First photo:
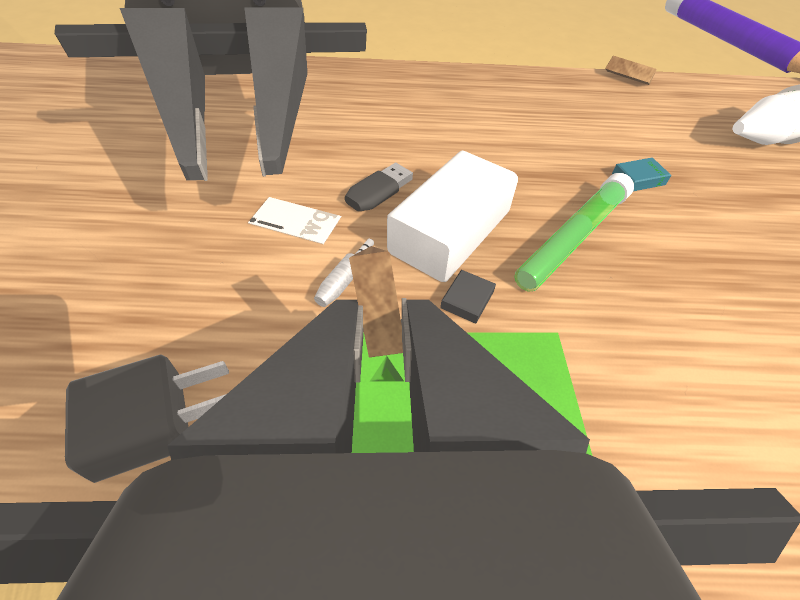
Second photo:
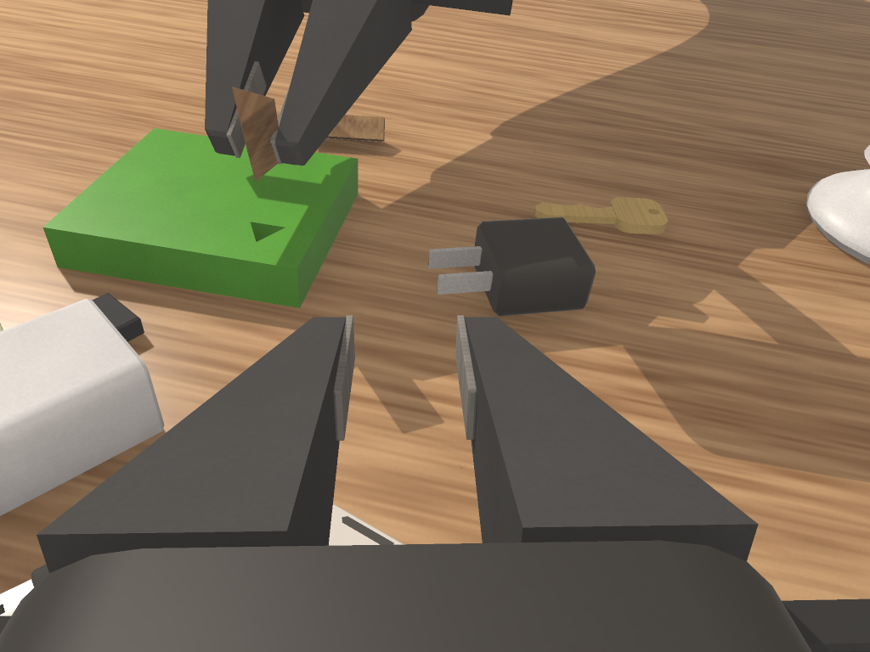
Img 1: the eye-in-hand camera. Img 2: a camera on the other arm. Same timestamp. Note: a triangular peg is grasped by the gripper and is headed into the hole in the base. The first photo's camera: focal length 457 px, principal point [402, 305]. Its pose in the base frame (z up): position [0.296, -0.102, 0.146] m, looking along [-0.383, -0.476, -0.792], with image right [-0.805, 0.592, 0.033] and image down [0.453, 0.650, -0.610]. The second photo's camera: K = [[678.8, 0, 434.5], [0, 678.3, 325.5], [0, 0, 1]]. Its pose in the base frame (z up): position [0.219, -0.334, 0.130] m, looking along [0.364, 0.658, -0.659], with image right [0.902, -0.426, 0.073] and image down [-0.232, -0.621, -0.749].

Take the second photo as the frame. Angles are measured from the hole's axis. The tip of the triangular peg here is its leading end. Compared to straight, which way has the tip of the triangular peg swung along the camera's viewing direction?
Away from the camera

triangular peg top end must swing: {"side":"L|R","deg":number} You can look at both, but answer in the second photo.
{"side":"R","deg":3}

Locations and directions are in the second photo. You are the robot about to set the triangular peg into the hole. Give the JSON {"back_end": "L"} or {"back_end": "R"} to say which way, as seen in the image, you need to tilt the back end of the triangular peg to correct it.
{"back_end": "R"}

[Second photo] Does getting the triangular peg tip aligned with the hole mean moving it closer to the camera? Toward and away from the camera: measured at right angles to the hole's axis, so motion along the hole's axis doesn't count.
Yes

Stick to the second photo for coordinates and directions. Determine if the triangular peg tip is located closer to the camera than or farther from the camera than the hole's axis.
Farther

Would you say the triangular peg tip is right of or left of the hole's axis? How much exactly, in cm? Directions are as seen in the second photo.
Right, 0.14 cm

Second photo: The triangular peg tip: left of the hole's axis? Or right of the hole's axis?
Right
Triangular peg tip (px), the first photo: [388, 350]
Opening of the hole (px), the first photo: [386, 372]
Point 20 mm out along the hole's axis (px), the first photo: [387, 338]
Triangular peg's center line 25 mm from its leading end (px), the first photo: [372, 267]
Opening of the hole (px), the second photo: [264, 230]
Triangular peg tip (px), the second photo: [261, 163]
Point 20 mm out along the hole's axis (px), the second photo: [257, 169]
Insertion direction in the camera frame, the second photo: [-0.07, 0.75, 0.66]
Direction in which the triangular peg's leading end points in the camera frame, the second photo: [-0.14, 0.28, 0.95]
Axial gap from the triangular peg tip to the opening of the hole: 1.98 cm
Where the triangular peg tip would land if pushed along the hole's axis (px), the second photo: [268, 223]
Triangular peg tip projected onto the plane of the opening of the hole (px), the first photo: [387, 383]
